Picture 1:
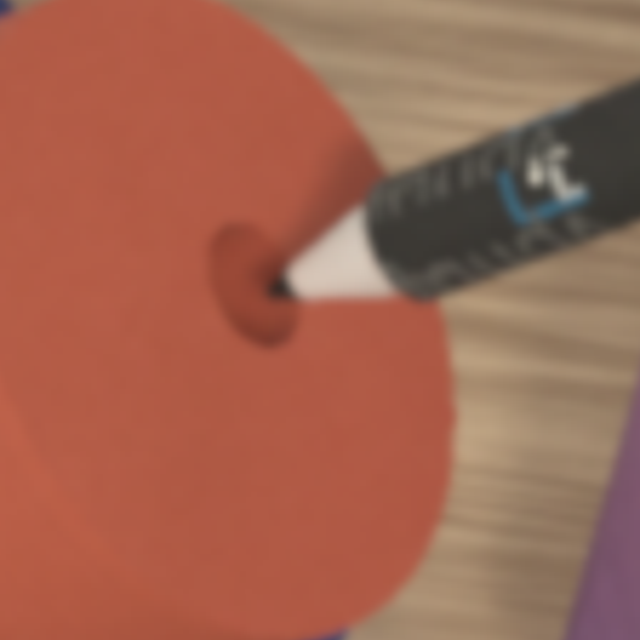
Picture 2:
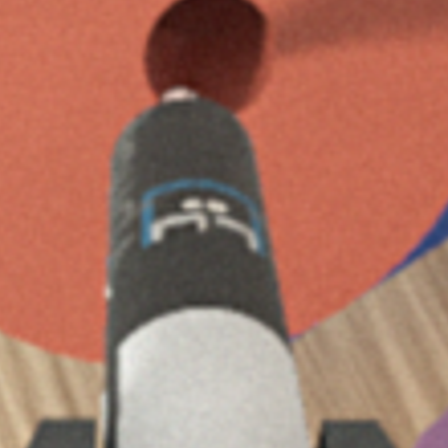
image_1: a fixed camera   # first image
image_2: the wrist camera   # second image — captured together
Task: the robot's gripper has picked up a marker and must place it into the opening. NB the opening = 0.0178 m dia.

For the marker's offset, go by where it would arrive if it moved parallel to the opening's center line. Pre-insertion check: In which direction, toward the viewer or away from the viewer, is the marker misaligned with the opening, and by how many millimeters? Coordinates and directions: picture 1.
Toward the viewer, 4.9 mm
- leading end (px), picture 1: [268, 293]
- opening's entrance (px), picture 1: [254, 284]
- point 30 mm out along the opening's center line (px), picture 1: [428, 216]
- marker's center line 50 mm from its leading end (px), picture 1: [566, 178]
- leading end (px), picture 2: [177, 94]
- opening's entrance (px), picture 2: [209, 57]
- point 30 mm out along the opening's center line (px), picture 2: [222, 148]
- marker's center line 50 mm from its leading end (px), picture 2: [191, 277]
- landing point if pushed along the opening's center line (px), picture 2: [176, 79]
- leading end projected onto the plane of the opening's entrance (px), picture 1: [238, 305]
